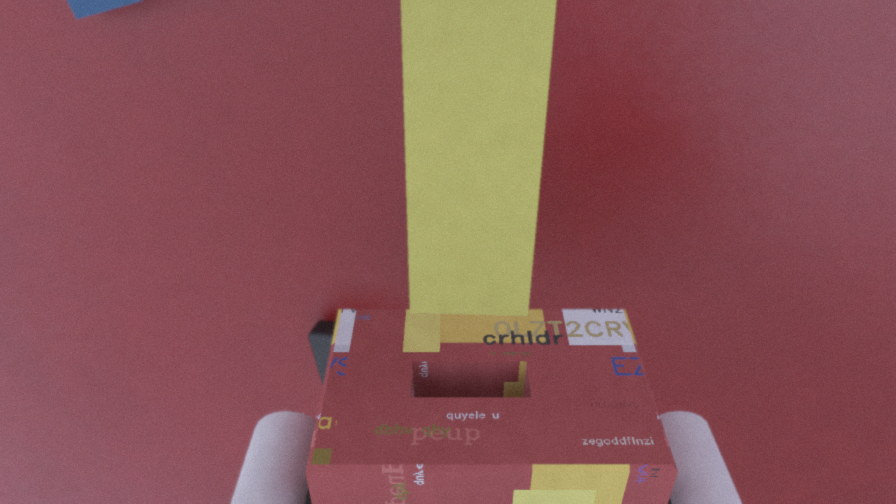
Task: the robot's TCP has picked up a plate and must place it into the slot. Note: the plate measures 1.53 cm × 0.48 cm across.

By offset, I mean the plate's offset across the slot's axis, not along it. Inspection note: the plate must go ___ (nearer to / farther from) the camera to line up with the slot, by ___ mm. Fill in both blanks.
Farther from, 1.7 mm
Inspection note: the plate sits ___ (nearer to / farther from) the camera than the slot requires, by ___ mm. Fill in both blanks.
Nearer to, 1.7 mm
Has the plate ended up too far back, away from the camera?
No
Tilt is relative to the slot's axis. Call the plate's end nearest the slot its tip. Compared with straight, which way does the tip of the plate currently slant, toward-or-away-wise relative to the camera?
Toward the camera
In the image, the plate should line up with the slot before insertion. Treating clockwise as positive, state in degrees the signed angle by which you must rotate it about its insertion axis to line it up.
-2°
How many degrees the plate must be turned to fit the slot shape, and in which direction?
2° counterclockwise
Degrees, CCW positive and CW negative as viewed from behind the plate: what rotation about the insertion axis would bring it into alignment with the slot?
2°
